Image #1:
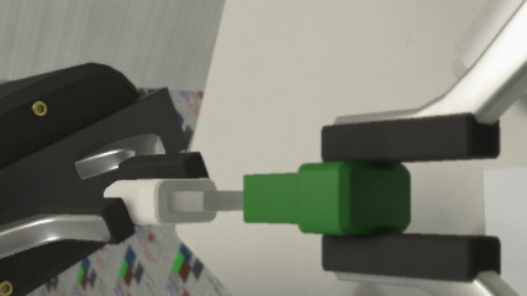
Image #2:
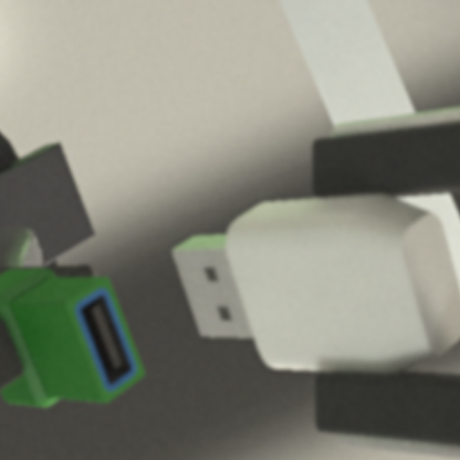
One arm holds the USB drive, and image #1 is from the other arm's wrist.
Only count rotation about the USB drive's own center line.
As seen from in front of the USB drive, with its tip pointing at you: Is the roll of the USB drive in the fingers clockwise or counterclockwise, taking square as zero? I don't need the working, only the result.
Clockwise
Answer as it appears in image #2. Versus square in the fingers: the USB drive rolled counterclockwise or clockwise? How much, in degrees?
Counterclockwise, 25°
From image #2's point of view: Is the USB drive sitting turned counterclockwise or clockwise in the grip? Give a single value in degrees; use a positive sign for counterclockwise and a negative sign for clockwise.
25
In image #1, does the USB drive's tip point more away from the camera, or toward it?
Toward
